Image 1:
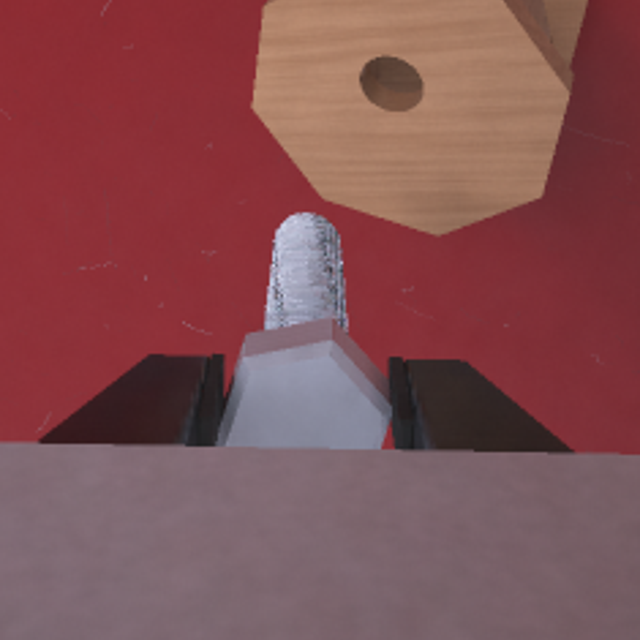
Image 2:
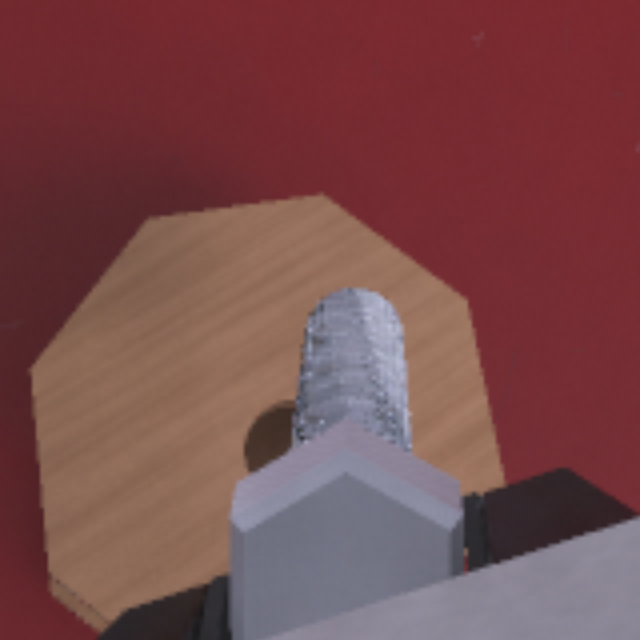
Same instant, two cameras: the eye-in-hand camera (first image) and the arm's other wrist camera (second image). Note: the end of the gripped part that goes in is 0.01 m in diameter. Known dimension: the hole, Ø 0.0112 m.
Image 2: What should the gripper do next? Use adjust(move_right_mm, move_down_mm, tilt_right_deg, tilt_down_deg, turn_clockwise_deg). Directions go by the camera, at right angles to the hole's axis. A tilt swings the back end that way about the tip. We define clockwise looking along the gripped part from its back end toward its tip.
adjust(-1.7, 6.2, 8, -29, 0)
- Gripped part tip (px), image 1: (307, 245)
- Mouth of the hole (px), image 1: (391, 84)
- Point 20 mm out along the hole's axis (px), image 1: (359, 156)
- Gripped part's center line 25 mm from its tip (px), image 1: (306, 312)
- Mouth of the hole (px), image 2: (292, 450)
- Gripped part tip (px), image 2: (353, 334)
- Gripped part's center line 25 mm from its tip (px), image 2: (351, 427)
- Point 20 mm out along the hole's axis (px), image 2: (315, 423)
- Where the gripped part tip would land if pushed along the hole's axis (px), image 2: (307, 395)
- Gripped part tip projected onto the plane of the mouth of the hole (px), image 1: (371, 106)

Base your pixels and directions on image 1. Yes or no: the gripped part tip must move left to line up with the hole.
No

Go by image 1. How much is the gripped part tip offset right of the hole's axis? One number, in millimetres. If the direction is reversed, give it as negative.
-1.6
